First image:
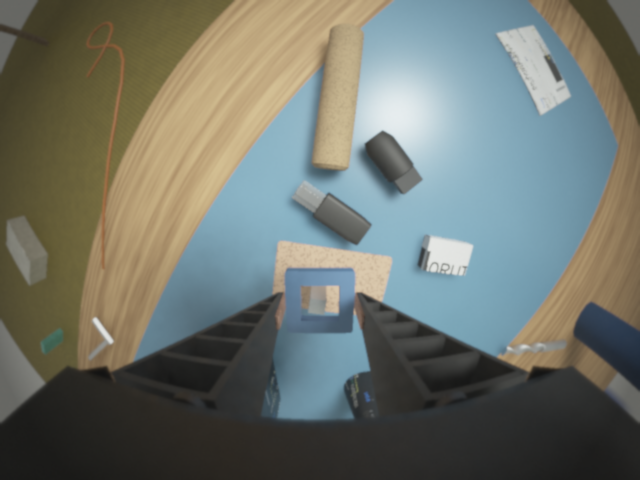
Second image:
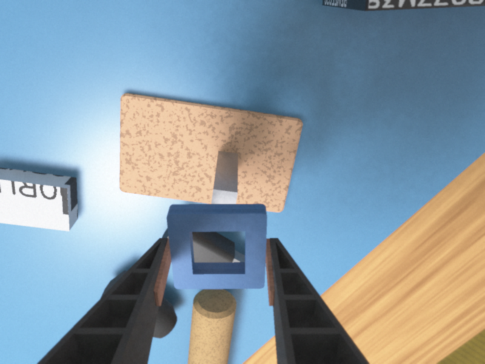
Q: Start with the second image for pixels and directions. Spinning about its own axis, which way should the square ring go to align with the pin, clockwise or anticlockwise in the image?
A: It should go clockwise.
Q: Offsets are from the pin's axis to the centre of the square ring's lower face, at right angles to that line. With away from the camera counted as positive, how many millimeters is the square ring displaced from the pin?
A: 9.4 mm
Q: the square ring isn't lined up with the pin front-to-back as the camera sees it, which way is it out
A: back, away from the camera
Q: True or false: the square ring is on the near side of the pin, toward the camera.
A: False
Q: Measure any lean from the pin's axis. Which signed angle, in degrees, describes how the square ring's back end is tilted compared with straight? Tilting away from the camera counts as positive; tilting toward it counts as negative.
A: +3°
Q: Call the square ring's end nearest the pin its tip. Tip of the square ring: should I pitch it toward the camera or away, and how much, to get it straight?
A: Away, 3°
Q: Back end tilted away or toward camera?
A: away
